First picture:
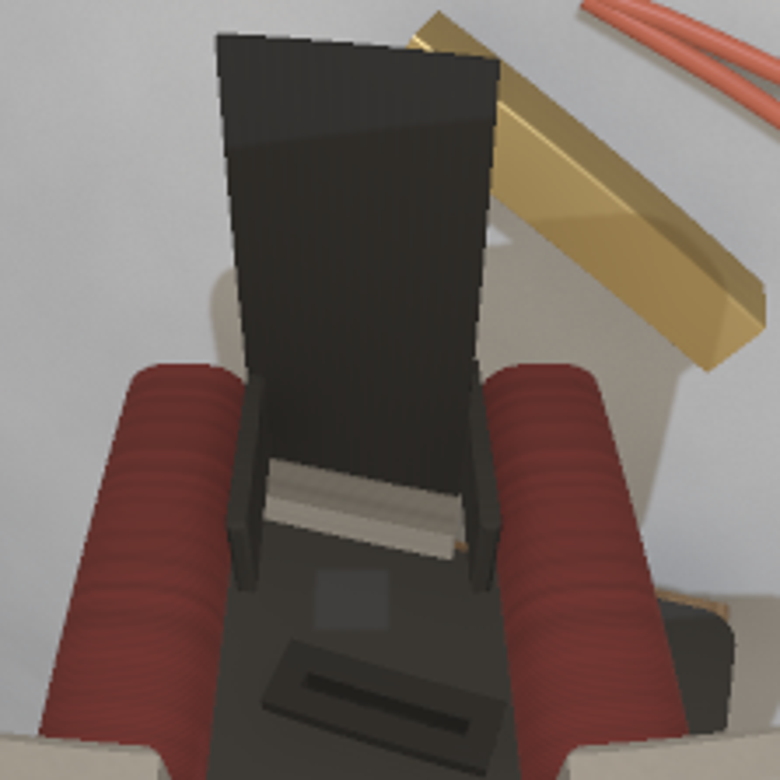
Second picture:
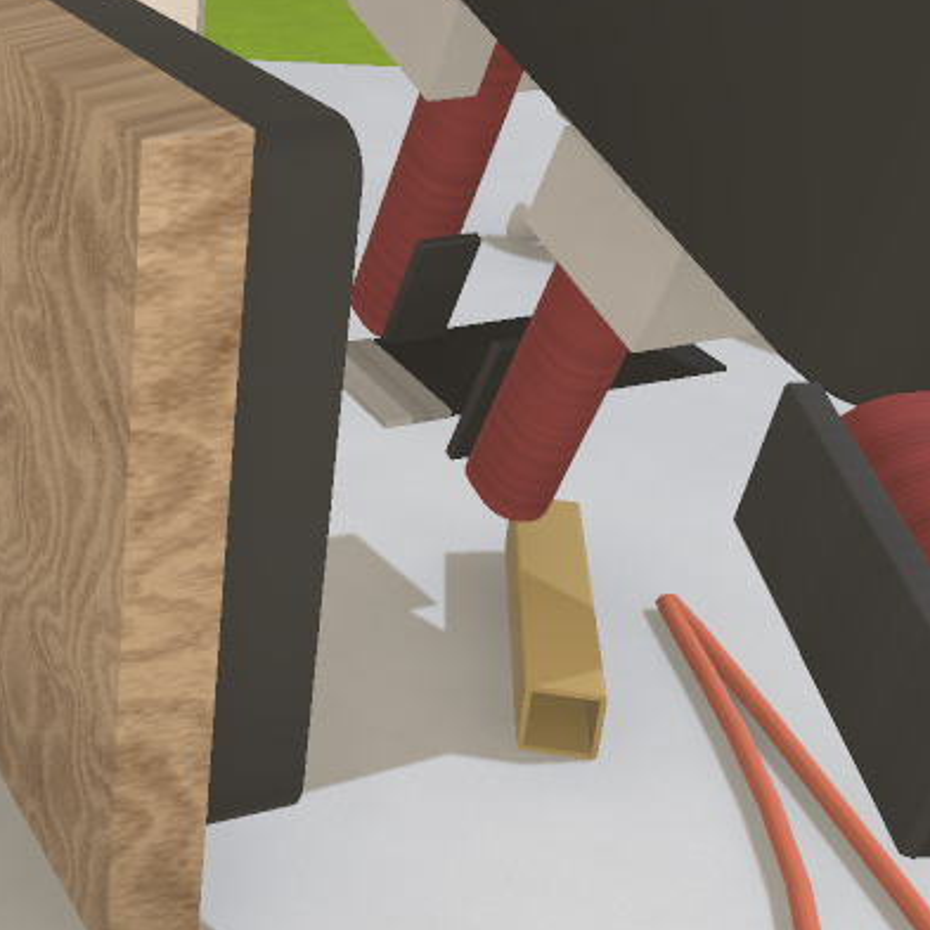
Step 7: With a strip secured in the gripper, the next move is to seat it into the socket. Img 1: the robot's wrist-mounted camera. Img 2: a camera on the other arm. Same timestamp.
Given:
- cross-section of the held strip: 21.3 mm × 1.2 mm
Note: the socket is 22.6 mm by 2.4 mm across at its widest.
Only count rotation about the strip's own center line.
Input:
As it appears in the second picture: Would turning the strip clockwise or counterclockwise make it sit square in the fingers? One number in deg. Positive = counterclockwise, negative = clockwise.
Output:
-16
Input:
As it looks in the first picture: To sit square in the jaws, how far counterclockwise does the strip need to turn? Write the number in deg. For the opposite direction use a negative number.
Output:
16
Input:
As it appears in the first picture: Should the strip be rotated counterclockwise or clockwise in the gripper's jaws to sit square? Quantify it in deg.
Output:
Counterclockwise, 16 degrees
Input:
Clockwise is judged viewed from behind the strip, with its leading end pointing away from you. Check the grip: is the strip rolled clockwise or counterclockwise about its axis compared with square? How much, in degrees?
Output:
Clockwise, 16 degrees
